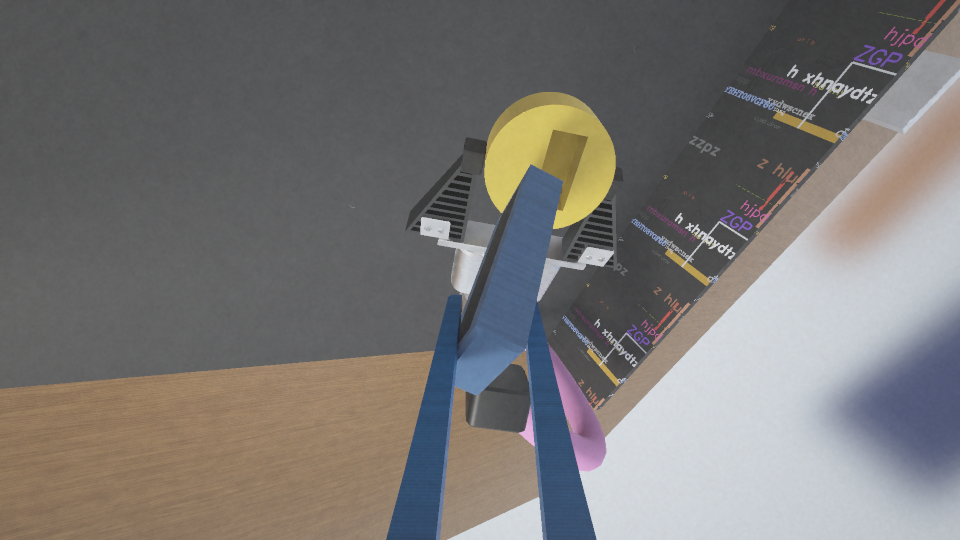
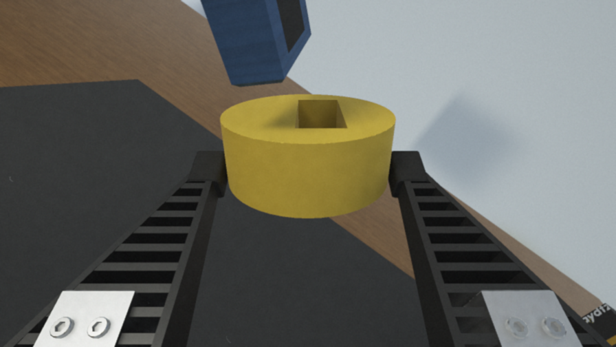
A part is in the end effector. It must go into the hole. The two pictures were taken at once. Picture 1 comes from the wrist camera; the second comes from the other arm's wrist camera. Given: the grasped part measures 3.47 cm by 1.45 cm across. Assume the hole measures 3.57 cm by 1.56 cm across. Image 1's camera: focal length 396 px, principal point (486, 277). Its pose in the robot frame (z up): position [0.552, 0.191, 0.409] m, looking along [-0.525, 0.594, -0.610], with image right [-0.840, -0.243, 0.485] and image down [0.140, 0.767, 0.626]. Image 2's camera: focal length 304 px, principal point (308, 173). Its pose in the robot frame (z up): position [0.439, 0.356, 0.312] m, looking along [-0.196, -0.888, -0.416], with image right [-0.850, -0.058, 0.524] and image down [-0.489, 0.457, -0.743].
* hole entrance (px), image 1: (558, 172)
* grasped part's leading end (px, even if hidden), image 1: (528, 201)
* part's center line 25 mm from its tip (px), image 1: (516, 239)
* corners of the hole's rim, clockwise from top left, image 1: (553, 129), (588, 136), (562, 210), (531, 205)
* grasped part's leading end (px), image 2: (277, 61)
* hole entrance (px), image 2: (319, 111)
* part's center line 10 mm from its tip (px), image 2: (268, 25)
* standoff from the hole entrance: 17.4 mm
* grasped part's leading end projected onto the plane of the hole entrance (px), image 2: (279, 119)
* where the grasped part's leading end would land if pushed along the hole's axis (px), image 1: (525, 184)
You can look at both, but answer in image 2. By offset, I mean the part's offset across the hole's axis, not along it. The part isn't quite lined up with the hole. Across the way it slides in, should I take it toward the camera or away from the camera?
away
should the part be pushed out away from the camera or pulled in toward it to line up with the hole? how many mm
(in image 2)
pushed out away from the camera, 8.1 mm
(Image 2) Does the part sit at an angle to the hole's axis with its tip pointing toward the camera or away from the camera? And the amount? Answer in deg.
away, 12 degrees
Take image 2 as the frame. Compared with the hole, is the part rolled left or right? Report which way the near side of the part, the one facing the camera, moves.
left
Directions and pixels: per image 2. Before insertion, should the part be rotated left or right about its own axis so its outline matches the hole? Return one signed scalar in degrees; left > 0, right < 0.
-13
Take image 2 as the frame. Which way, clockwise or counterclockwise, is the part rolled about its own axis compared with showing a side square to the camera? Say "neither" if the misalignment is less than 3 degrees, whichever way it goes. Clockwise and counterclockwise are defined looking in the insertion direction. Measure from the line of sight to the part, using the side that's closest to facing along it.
clockwise
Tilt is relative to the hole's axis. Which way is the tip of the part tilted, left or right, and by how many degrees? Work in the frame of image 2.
Right, 11 degrees
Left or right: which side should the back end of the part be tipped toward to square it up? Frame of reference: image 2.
Right
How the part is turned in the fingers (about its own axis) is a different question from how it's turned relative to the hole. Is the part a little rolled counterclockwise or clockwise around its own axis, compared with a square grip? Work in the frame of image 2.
clockwise
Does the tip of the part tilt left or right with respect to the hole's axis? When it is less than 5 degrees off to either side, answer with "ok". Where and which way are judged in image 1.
right
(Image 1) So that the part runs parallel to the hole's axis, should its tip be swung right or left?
left
